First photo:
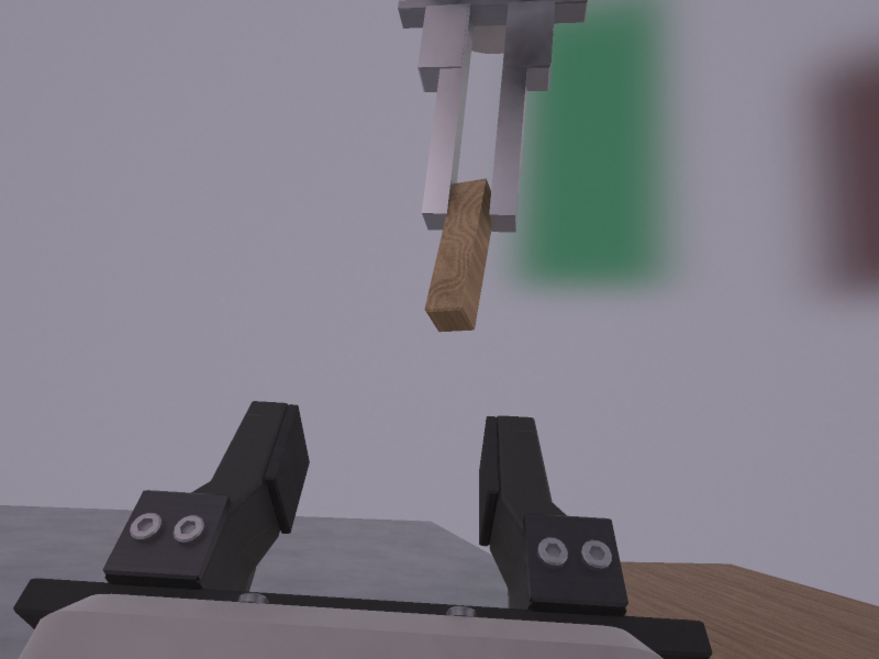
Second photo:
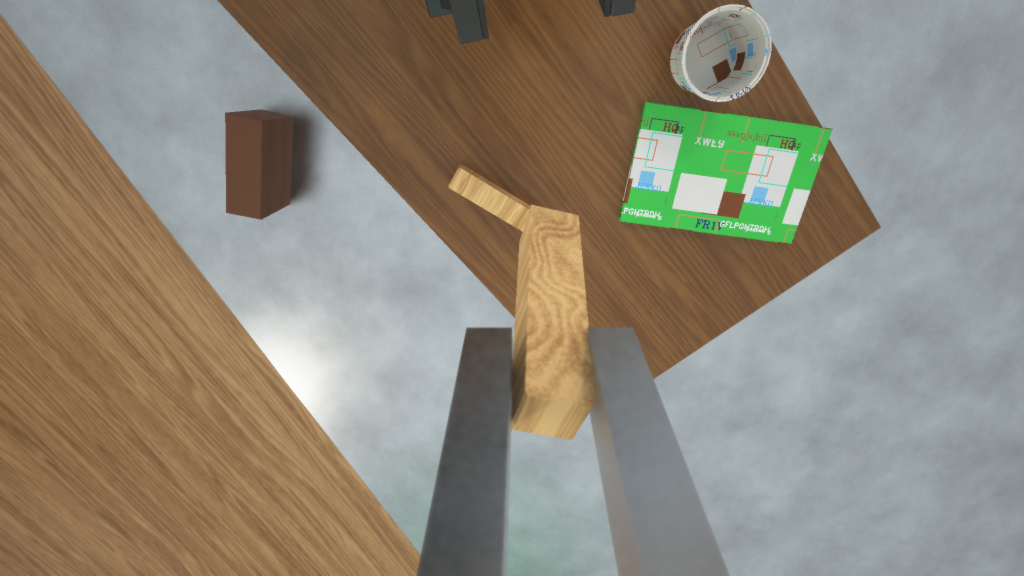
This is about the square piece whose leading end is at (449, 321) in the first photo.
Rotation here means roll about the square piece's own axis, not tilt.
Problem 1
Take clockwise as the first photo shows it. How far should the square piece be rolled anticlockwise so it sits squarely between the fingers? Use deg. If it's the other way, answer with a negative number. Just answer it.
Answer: -14

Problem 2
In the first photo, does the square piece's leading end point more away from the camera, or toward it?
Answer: Toward

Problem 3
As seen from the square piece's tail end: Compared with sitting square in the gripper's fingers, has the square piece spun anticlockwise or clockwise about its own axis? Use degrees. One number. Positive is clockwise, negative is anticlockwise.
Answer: 14

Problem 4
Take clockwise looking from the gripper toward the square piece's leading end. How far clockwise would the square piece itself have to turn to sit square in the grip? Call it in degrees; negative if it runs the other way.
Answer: -14

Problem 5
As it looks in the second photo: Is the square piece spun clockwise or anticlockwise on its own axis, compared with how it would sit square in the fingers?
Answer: Clockwise
